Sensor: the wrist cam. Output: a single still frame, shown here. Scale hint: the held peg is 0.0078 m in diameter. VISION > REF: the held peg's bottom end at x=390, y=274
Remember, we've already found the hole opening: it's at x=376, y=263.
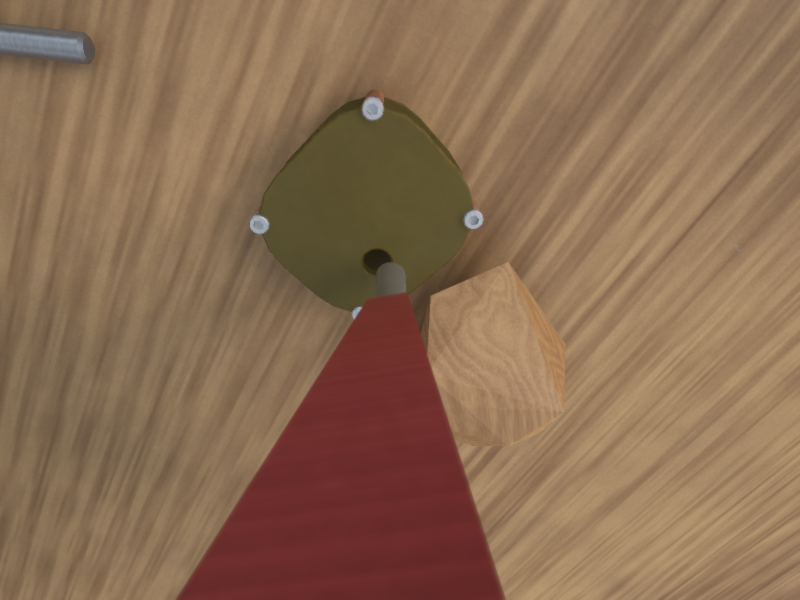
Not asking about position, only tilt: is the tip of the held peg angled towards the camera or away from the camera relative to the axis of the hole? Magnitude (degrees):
0°

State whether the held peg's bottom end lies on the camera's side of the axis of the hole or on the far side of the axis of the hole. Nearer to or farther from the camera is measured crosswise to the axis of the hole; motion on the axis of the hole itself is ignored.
camera's side

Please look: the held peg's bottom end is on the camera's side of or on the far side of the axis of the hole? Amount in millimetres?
1 mm to the camera's side

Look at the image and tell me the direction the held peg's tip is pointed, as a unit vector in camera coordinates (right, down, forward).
[0.00, -0.48, 0.88]

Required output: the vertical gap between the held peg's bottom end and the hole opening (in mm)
9

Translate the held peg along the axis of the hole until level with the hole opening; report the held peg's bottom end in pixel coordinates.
x=390, y=260

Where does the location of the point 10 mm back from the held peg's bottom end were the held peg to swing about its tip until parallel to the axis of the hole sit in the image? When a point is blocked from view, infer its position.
x=390, y=291
